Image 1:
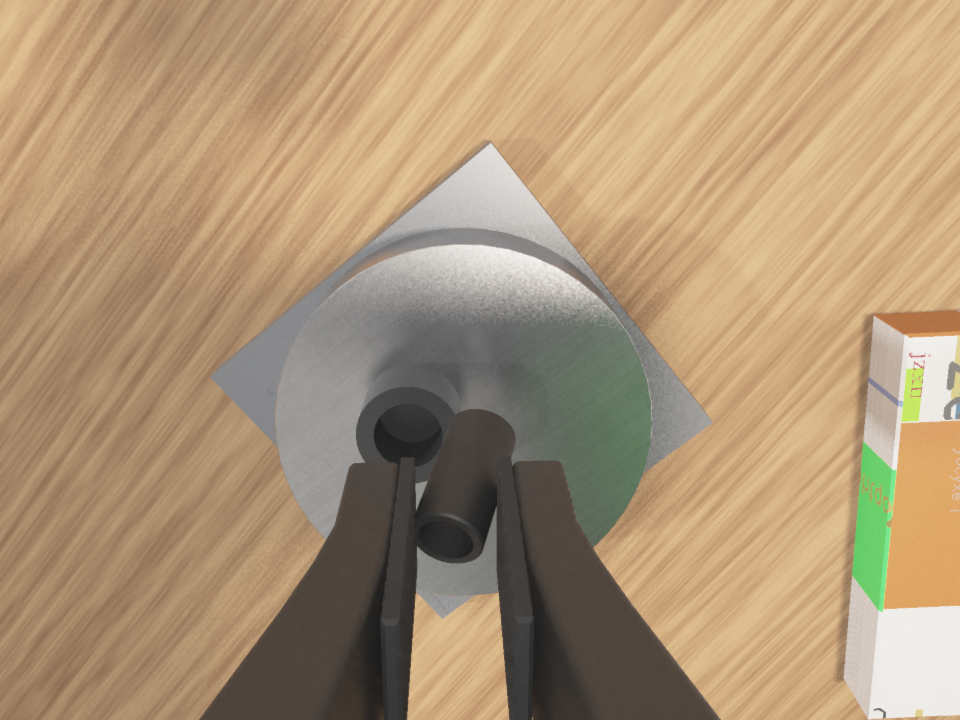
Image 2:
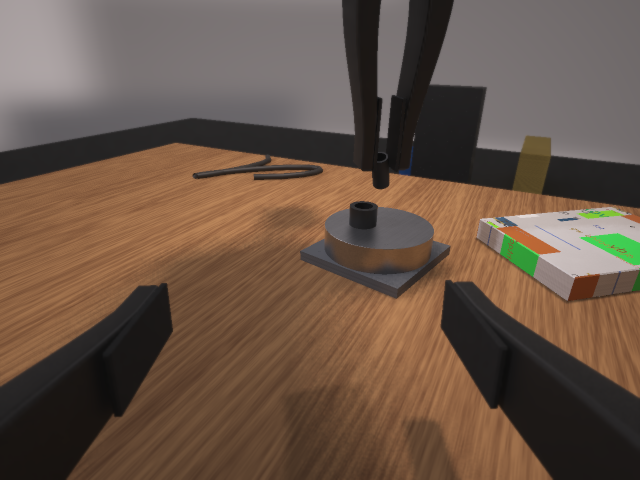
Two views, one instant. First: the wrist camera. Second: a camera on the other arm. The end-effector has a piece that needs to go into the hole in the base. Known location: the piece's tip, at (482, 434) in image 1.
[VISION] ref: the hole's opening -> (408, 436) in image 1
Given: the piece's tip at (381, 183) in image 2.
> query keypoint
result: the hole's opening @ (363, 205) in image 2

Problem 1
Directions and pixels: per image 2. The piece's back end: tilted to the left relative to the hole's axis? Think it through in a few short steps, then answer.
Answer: Leading end at (381, 183)
20 mm back along its center line: (379, 157)
If it were straight, that would be at (383, 150)
The difference has a component of 3.9 px to the left
At about 1.75 px/mm, that's 3.9 / 1.75 = 2.2 mm
Its back end leans asin(2.2 / 20) = 6° that way, so its leading end points to the right
So: Yes
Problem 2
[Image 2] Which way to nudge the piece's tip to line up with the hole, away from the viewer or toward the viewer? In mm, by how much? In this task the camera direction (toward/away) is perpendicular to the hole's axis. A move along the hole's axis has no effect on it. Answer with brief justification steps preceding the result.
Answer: Image 2: leading end at (381, 183), hole at (363, 205)
Image 1: leading end at (482, 434), hole at (408, 436)
Let g be the gap along the axis, d the offset away from image 2's camera, and s the offset to the right in image 2
s ≈ 9.4 mm
In image 2 it looks 13.9 mm out along the axis: 0.94 g + 0.34 d - 0.01 s = 13.9
In image 1 it looks -1.9 mm out along the axis: 0.38 g - 0.91 d + 0.16 s = -1.9
Solving: g = 11.8 mm, d = 8.7 mm
So: Toward, 8.7 mm
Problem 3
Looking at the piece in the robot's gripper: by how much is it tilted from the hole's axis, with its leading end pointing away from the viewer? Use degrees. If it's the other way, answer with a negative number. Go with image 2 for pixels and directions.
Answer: 26
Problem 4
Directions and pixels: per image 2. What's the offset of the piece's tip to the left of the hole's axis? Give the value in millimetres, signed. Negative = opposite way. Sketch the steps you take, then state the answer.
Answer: Leading end at (381, 183), hole at (363, 205)
Gap along the axis ≈ 11.7 mm
Pushed straight in, it lands at (379, 201)
Its miss has a component of 15.6 px to the right
Scale that way ≈ 1.66 px/mm
Offset = 15.6 / 1.66 = 9.4 mm
So: -9.4
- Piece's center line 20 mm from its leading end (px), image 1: (446, 538)
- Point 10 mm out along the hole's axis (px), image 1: (404, 461)
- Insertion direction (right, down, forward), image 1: [-0.02, -0.30, 0.95]
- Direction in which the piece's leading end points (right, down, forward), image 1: [0.24, -0.63, 0.74]
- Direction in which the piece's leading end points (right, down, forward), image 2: [0.16, 0.64, 0.76]
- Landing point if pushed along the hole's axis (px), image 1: (481, 406)
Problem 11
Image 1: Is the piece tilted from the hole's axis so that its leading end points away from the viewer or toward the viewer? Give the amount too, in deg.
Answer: Toward, 24°
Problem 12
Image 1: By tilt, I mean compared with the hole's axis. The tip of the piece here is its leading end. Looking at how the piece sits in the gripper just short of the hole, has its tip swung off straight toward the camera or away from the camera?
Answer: Its tip has swung 24° toward the camera.
